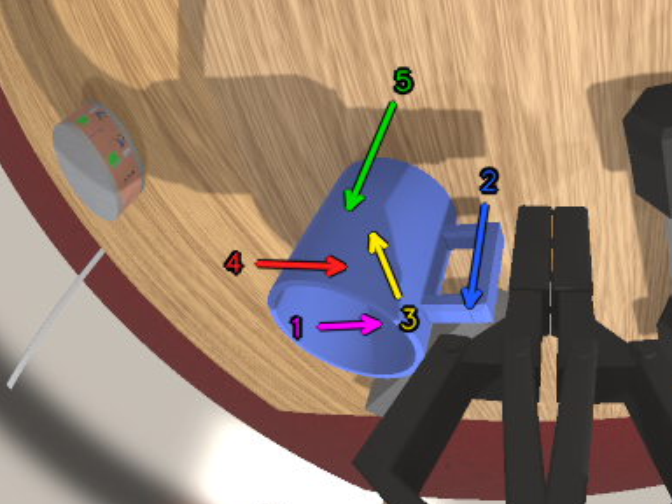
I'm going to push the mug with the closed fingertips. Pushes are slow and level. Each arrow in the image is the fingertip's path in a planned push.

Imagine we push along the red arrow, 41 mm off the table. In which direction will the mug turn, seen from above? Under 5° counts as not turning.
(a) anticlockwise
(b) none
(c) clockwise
b
